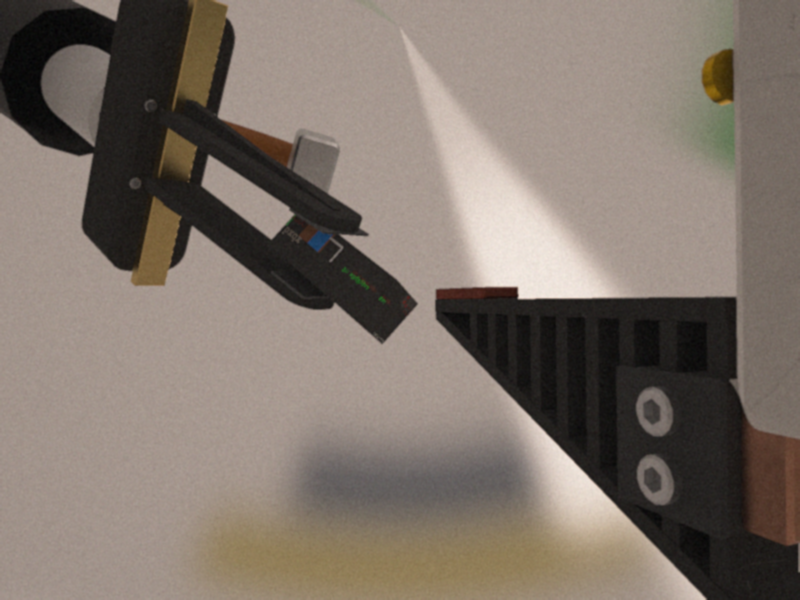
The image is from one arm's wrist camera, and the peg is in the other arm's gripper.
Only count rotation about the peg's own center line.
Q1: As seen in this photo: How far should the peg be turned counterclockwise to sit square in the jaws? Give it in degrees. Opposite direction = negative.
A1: 31
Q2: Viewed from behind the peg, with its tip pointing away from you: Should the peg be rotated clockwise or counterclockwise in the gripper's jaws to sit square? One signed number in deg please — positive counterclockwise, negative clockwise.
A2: -31
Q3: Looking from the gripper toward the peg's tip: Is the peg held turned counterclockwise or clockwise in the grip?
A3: counterclockwise
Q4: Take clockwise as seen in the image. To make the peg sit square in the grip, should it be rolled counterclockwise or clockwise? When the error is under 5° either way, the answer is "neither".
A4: counterclockwise
